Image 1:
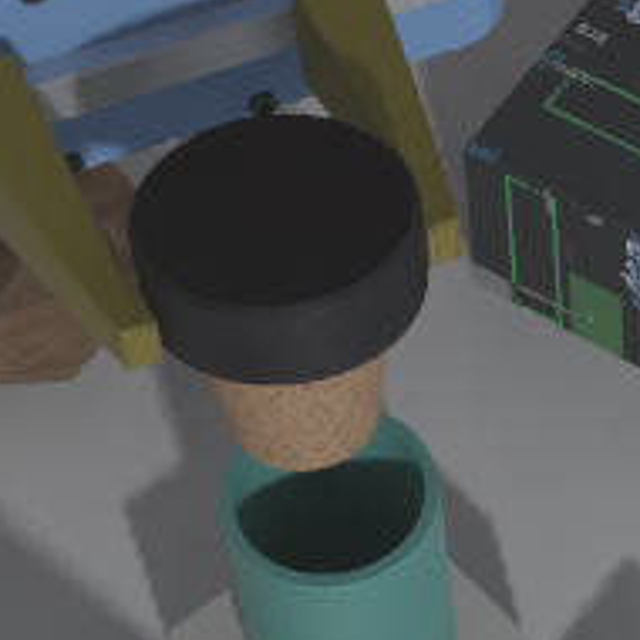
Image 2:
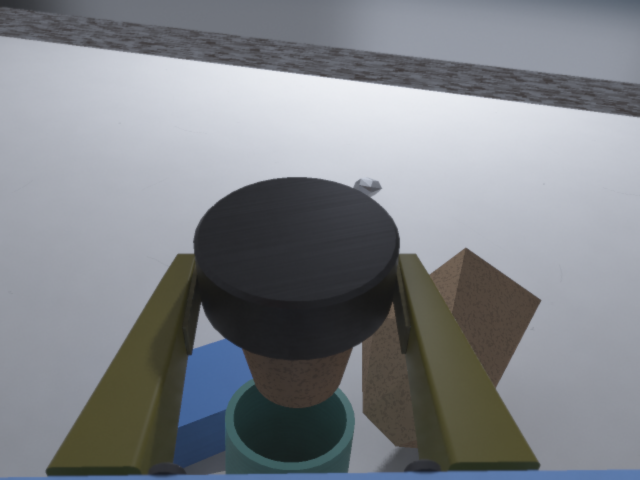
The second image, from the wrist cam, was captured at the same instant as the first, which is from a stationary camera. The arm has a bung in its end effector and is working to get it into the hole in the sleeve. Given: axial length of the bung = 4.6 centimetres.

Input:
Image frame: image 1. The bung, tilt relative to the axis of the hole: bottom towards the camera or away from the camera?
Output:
Towards

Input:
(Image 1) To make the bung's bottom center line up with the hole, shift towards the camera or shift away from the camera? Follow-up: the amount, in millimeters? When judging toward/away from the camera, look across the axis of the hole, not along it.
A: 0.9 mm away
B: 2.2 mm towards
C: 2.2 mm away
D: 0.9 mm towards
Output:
B

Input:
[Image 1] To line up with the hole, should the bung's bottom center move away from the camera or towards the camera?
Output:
Towards
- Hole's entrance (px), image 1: [329, 493]
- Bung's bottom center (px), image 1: [305, 416]
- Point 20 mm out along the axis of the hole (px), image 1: [317, 424]
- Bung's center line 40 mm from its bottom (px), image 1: [278, 235]
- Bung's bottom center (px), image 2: [297, 369]
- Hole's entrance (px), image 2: [290, 415]
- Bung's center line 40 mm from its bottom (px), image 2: [297, 251]
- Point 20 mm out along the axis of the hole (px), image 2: [293, 361]
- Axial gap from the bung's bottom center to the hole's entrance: 19.7 mm
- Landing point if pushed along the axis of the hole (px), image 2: [294, 422]
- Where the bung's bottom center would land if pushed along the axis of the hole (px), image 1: [317, 483]

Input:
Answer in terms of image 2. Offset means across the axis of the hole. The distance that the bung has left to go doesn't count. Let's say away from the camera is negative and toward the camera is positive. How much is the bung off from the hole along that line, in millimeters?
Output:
+2.5 mm
